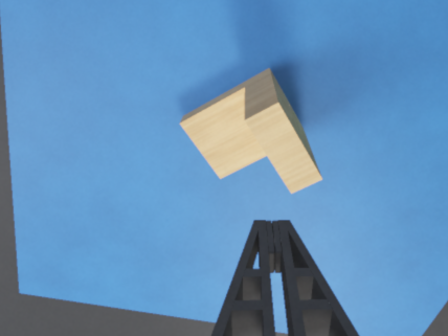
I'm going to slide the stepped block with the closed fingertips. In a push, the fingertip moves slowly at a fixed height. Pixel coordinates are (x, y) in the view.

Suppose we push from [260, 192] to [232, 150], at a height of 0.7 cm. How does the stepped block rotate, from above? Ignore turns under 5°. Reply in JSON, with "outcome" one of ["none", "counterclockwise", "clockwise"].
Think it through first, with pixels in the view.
In the view, it goes mostly up.
The center of mass is at [261, 127]. Projected to the push's height, it's at [260, 117].
The push's line passes left of the center of mass.
Pushing up, left of the center of mass, turns it clockwise.
Answer: {"outcome": "clockwise"}
